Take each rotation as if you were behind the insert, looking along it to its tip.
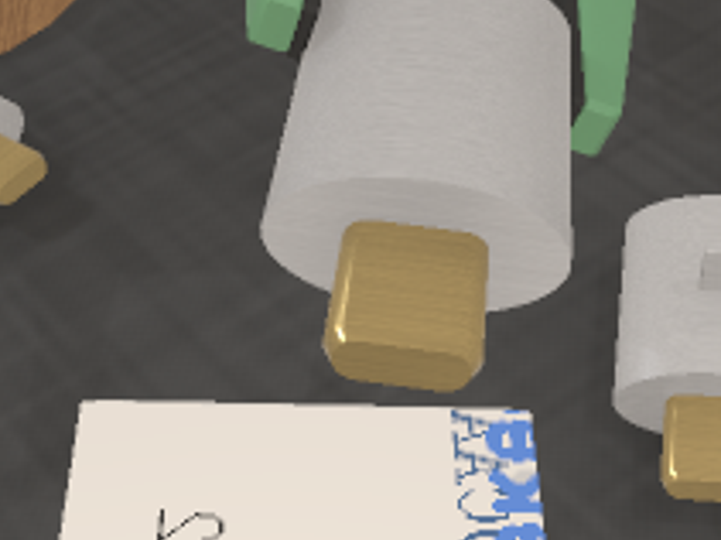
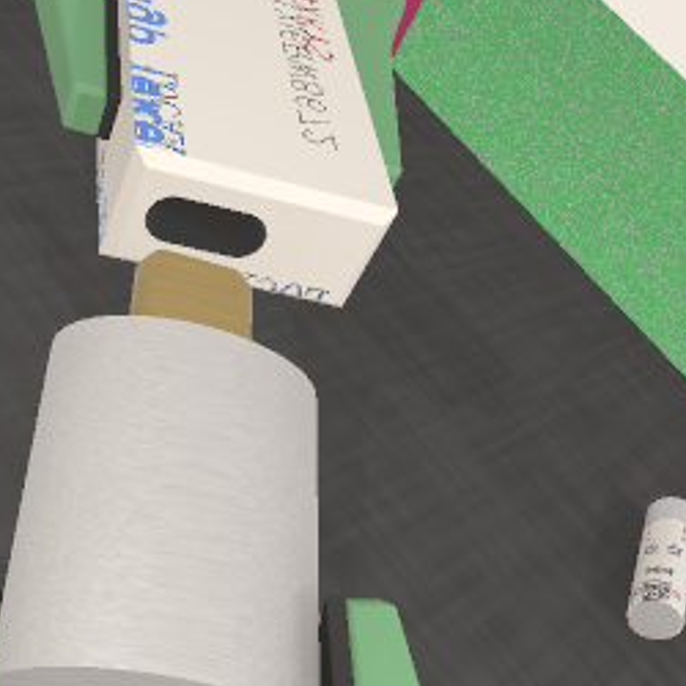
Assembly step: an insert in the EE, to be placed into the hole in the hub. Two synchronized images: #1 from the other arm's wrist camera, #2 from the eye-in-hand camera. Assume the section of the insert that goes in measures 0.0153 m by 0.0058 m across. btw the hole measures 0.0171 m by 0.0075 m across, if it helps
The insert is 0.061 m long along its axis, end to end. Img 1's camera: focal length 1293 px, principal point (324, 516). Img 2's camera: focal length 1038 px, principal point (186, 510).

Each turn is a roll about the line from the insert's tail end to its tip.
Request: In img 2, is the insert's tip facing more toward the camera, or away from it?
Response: away

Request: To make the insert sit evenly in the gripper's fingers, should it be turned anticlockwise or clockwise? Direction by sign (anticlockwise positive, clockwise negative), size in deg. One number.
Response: 15
